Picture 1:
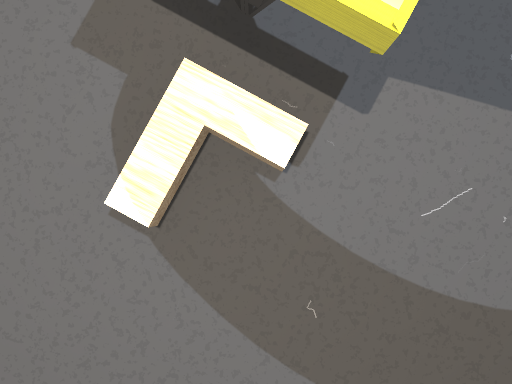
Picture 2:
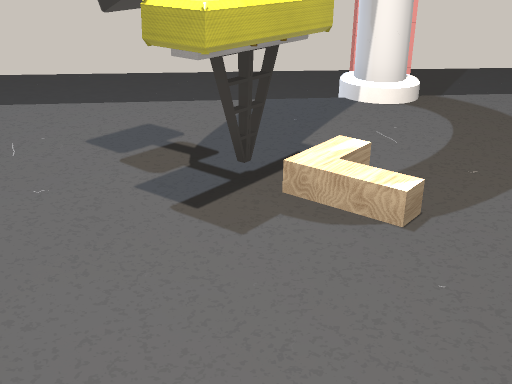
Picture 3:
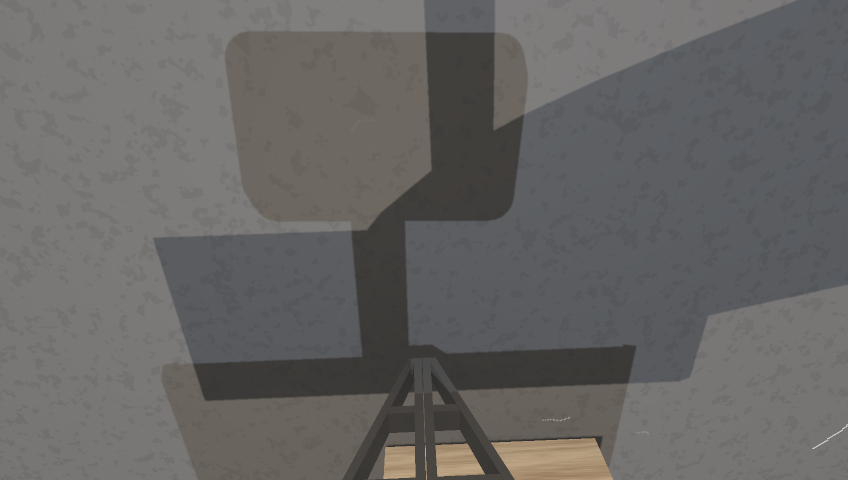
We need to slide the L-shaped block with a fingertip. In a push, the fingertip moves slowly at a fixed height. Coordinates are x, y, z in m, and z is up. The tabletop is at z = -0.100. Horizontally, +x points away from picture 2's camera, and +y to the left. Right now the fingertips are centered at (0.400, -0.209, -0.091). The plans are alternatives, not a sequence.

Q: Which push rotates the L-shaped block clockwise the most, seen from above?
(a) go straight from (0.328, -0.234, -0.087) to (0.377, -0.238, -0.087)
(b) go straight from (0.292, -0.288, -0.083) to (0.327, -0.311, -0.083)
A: (a)

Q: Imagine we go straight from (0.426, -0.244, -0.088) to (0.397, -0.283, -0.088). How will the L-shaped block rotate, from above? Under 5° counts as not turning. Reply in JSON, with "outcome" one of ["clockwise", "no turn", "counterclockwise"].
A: {"outcome": "clockwise"}

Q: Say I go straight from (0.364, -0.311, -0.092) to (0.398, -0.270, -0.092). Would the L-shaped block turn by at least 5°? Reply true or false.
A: true

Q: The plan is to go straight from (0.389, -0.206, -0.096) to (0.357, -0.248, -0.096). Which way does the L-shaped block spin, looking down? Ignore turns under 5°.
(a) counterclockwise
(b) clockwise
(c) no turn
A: a

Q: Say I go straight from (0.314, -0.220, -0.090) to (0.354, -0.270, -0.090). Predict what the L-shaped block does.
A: It slides along with almost no turn.

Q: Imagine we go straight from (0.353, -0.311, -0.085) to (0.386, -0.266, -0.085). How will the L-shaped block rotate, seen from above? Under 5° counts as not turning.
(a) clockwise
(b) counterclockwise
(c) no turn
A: b

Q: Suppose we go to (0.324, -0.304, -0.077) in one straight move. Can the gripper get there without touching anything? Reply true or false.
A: false

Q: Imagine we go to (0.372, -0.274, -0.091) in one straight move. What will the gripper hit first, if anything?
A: The L-shaped block

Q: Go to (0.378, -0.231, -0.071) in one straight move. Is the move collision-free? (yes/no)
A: yes
